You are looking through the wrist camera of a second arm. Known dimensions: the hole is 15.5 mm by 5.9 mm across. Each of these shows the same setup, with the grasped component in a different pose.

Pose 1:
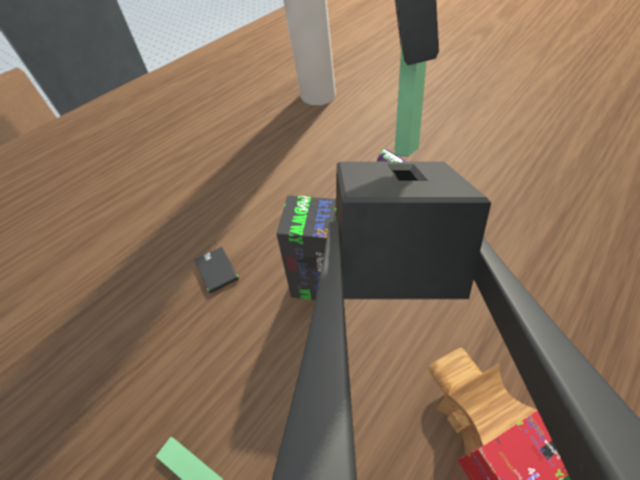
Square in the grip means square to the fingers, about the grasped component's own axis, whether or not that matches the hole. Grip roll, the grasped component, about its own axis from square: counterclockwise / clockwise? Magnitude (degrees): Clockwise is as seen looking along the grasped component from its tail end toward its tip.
Clockwise, 15°

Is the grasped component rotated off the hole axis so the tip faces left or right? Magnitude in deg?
Right, 2°

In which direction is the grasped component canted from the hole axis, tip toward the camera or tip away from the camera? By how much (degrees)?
Toward, 3°

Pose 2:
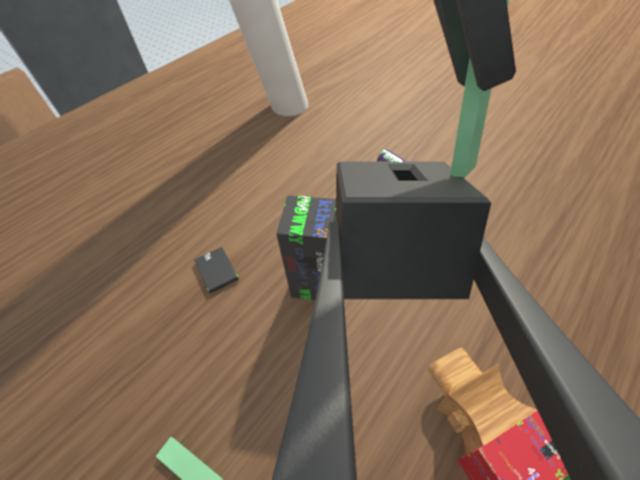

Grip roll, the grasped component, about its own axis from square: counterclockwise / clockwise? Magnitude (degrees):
Clockwise, 31°

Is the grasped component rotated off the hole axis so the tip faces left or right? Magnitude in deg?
0°

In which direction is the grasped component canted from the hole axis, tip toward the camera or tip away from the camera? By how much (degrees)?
0°

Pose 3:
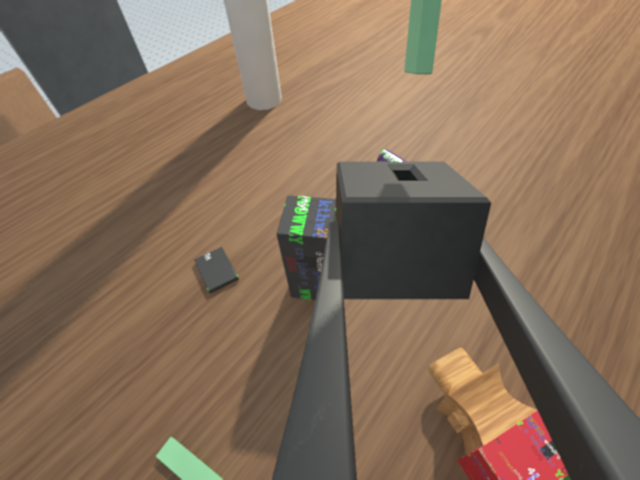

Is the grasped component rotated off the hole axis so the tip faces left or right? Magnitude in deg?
0°

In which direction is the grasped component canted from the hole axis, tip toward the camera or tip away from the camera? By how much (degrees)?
0°

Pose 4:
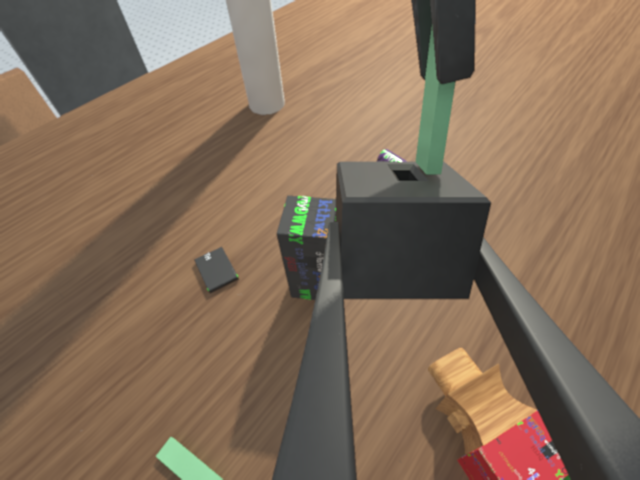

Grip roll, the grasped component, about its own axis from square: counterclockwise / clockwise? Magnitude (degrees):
0°

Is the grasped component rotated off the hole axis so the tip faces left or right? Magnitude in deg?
0°

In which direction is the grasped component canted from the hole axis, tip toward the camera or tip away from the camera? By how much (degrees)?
0°

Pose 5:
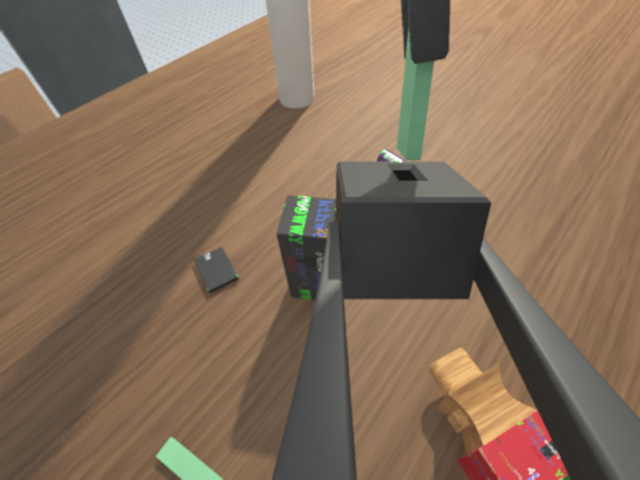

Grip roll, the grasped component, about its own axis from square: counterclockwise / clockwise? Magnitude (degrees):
Counterclockwise, 7°

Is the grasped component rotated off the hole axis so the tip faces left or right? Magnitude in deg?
0°

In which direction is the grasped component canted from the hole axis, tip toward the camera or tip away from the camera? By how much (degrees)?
0°

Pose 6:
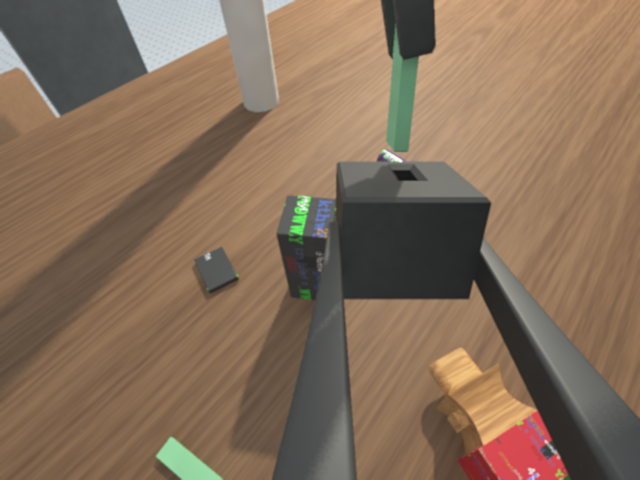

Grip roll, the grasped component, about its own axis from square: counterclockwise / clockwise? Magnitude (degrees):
0°

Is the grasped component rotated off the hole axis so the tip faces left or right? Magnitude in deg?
0°

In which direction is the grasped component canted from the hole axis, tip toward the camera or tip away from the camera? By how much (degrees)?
0°

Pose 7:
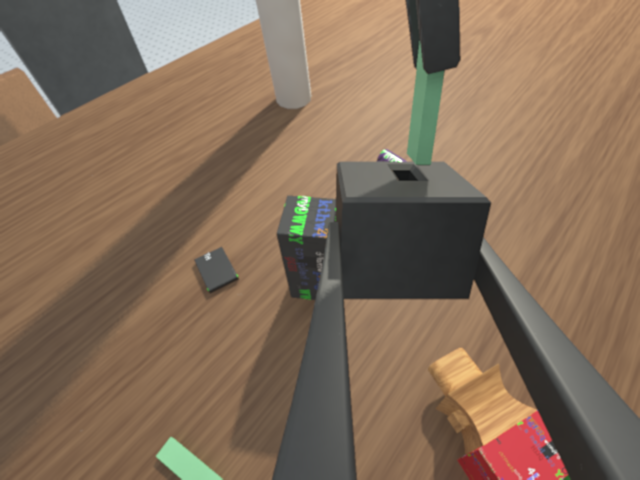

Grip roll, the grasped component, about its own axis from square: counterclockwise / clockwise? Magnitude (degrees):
Counterclockwise, 4°

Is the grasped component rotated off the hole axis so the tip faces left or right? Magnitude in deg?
0°

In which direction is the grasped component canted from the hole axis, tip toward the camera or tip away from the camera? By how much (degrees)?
Toward, 1°

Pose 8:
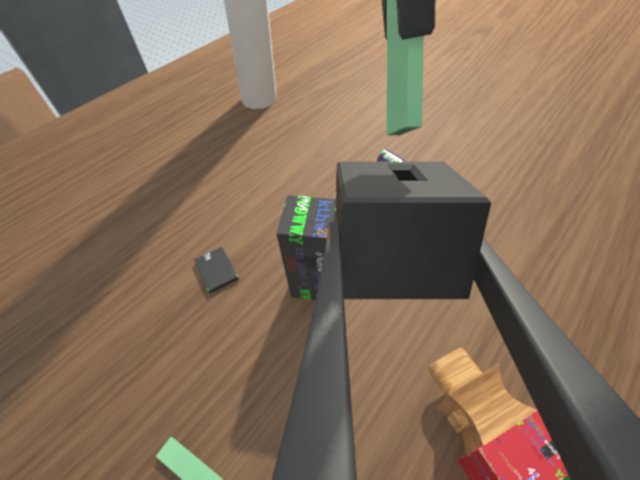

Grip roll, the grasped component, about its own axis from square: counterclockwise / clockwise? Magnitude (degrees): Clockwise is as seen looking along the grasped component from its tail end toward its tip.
Counterclockwise, 13°

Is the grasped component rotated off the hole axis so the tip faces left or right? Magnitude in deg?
Right, 5°

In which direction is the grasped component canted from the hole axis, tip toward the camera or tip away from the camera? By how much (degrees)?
Toward, 19°
